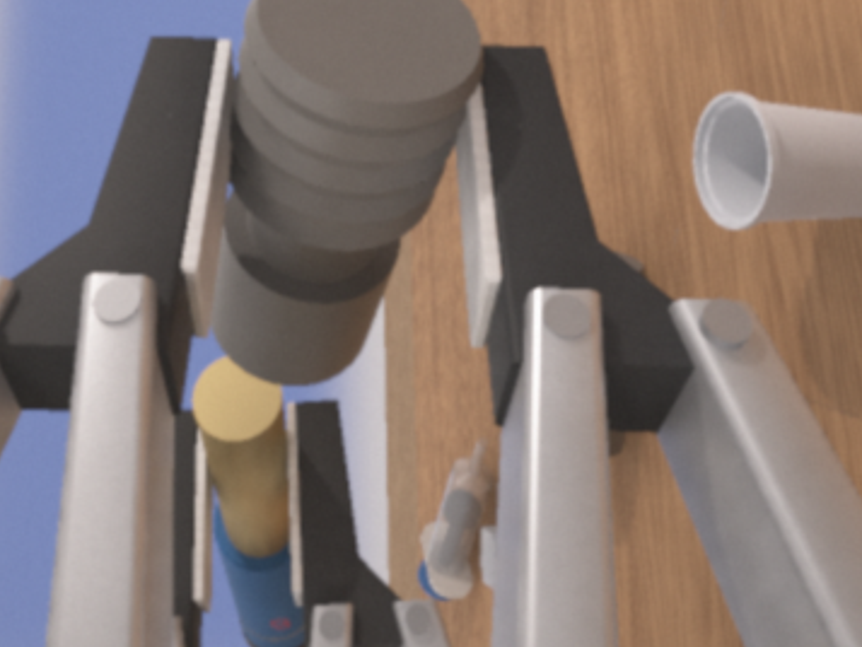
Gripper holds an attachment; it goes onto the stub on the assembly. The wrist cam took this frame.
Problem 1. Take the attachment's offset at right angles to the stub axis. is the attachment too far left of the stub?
no

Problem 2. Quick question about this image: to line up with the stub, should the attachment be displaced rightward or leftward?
It should be displaced leftward.

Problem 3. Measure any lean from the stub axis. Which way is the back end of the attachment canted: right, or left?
It's canted right.

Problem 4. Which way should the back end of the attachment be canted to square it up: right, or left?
It should be canted left.

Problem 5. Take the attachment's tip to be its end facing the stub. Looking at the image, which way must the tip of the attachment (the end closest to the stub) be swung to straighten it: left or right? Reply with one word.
right

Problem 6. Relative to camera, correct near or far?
Far
